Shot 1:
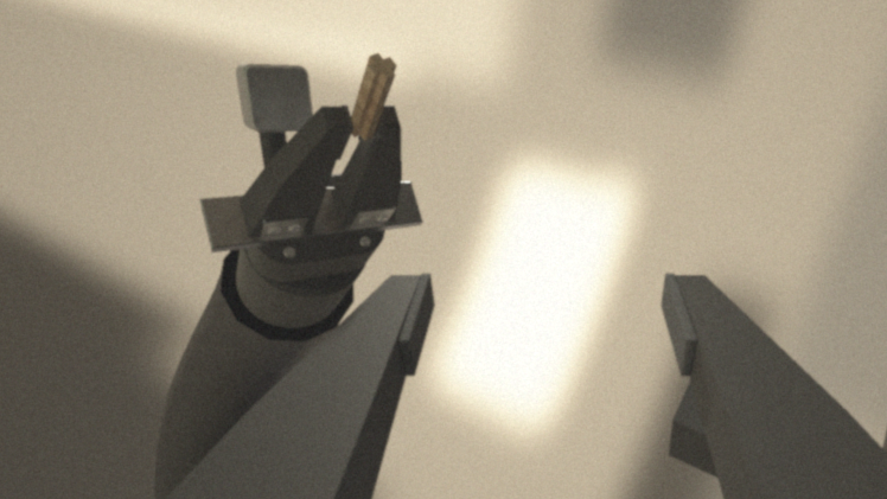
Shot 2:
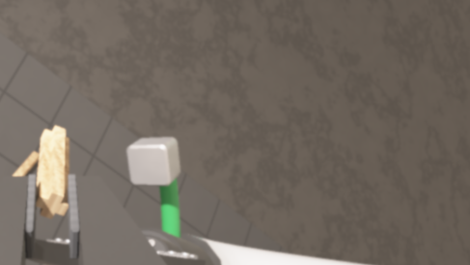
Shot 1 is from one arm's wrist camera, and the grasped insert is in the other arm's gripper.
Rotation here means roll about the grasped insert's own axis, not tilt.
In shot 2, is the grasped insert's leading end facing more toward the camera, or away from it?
Away

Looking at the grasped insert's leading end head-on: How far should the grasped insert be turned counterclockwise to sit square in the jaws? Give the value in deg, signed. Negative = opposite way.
-22

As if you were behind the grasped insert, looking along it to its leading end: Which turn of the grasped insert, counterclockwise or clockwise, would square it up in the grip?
Counterclockwise

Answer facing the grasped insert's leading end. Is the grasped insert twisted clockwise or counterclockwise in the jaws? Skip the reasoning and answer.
Counterclockwise
